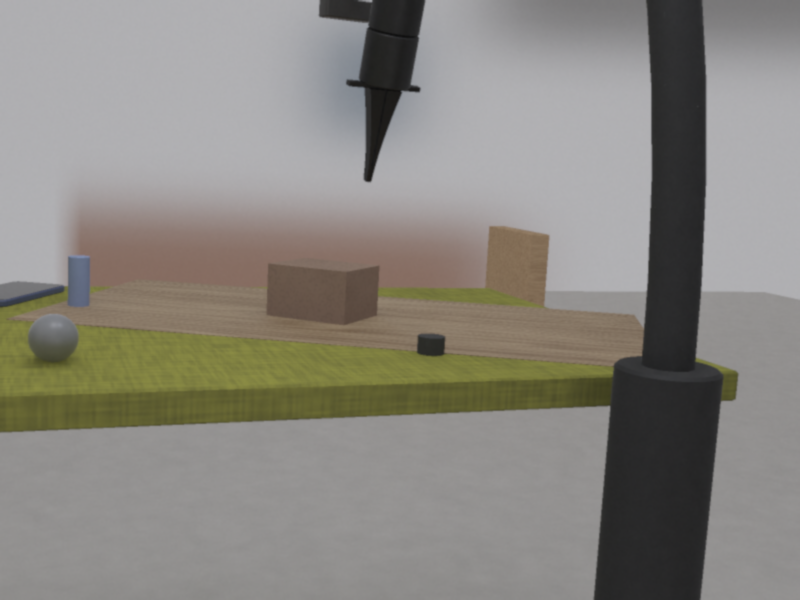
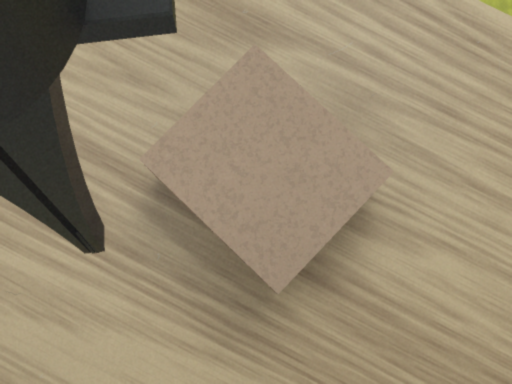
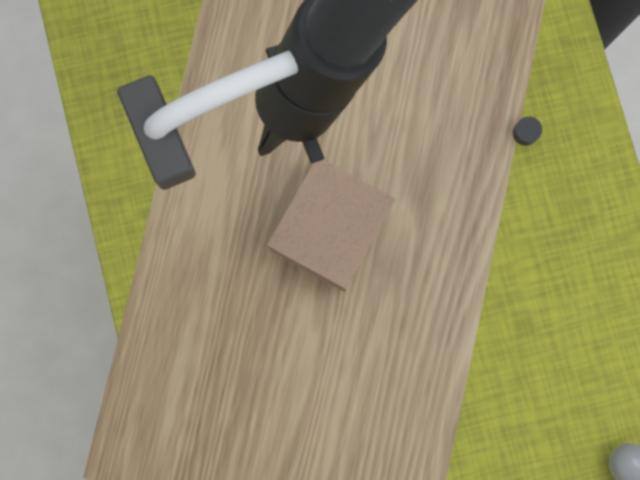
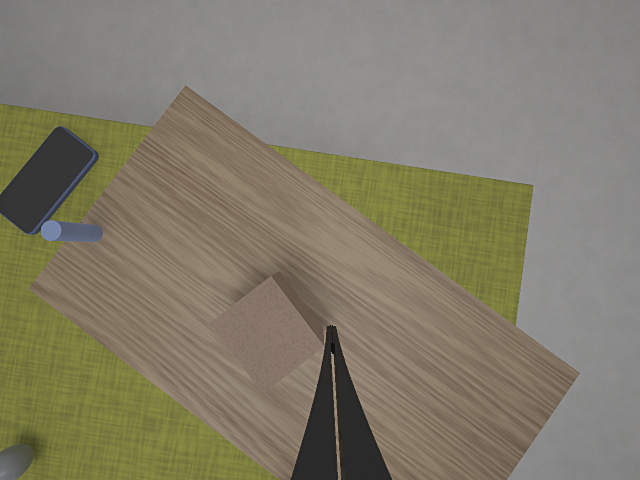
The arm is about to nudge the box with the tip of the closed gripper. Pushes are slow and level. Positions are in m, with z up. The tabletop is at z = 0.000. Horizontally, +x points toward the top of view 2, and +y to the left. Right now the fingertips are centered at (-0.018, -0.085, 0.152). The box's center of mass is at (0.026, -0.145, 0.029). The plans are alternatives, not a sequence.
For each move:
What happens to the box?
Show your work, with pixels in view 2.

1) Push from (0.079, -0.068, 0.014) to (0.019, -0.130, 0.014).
Center of mass: (265, 175)
Path: (133, 90) to (239, 191)
Looking along the push, its line passes 0.015 m right of the center of mass.
Pushing on the right turns it counterclockwise.
Answer: It slides, and turns counterclockwise by about 15° (seen from above).

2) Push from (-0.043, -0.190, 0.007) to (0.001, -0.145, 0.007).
Center of mass: (265, 175)
Path: (345, 301) to (265, 225)
Looking along the push, its line passes 0.018 m left of the center of mass.
Pushing on the left turns it clockwise.
Answer: It slides, and turns clockwise by about 15° (seen from above).

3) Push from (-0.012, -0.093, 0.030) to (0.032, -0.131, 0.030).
Center of mass: (265, 175)
Path: (168, 244) to (239, 164)
Looking along the push, its line passes 0.015 m left of the center of mass.
Pushing on the left turns it clockwise.
Answer: It slides, and turns clockwise by about 30° (seen from above).

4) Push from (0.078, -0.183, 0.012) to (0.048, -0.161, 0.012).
Center of mass: (265, 175)
Path: (330, 92) to (293, 142)
The line of the push goes through the center of mass.
That leaves almost no lever to turn it.
Answer: It slides along with almost no turn.

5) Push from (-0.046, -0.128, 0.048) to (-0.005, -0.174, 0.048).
Center of mass: (265, 175)
Path: (232, 310) to (323, 229)
Looking along the push, its line passes 0.043 m right of the center of mass.
Pushing on the right turns it counterclockwise.
Answer: It slides, and turns counterclockwise by about 30° (seen from above).

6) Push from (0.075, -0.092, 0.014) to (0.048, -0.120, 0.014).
Center of mass: (265, 175)
Path: (174, 97) to (222, 142)
Looking along the push, its line passes 0.002 m right of the center of mass.
That leaves almost no lever to turn it.
Answer: It slides along with almost no turn.
